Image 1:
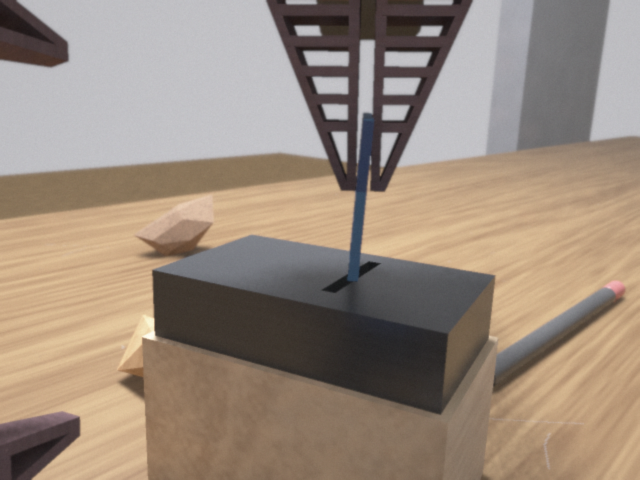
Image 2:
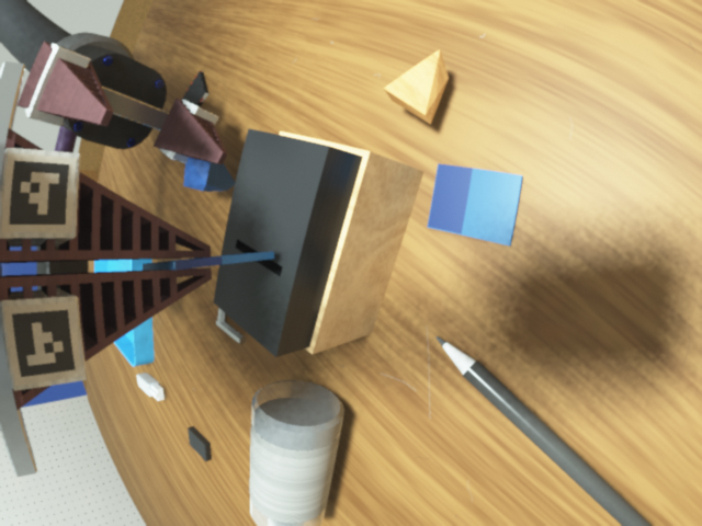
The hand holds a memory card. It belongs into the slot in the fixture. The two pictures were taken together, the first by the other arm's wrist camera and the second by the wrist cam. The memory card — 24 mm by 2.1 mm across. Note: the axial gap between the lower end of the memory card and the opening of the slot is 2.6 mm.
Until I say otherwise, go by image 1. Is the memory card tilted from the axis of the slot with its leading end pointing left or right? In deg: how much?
3° left

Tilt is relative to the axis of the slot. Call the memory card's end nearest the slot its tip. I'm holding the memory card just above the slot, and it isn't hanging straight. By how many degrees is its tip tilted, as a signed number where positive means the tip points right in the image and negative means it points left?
-3°

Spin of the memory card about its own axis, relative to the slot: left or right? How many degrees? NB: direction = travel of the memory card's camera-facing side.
24° right
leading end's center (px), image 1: (353, 264)
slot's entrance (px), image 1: (353, 275)
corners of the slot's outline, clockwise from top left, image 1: (320, 290), (368, 261), (381, 263), (335, 293)
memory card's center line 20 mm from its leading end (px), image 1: (362, 173)
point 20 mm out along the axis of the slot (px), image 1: (358, 185)
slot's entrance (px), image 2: (256, 256)
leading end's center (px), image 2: (250, 256)
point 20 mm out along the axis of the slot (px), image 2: (202, 259)
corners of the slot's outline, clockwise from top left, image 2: (236, 238), (282, 266), (280, 277), (235, 247)
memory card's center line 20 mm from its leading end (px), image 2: (194, 262)
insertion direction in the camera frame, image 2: [0.61, -0.05, 0.79]
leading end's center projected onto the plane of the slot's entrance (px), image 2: (257, 256)
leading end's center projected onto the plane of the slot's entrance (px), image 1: (352, 275)

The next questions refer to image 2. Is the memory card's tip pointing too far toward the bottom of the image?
No

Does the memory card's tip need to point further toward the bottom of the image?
Yes
